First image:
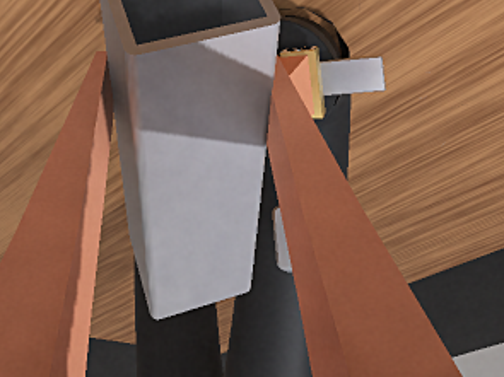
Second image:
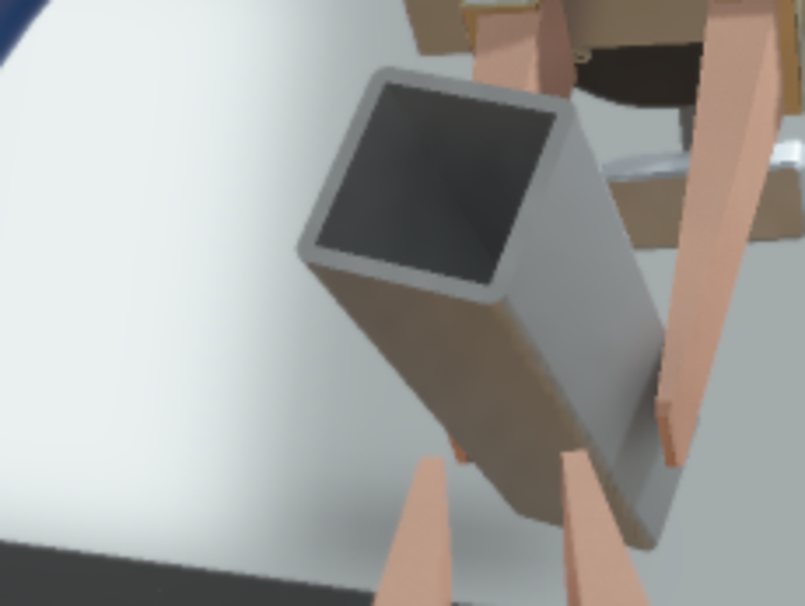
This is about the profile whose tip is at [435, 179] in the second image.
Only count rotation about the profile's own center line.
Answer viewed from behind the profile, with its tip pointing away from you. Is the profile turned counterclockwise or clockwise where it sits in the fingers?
Counterclockwise
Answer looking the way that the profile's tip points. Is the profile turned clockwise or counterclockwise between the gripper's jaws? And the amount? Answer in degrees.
Counterclockwise, 15°
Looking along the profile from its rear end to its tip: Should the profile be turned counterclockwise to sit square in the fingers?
No
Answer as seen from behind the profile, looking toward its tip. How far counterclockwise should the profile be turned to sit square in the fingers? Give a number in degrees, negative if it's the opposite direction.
-15
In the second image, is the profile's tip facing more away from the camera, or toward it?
Toward
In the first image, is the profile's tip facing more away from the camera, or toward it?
Away
